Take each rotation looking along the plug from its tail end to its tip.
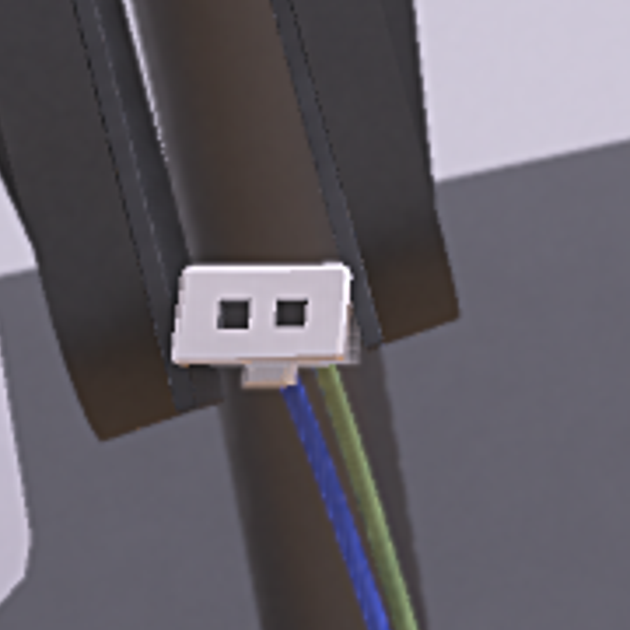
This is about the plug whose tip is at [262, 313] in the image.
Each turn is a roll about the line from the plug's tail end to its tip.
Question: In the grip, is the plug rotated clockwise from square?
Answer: no
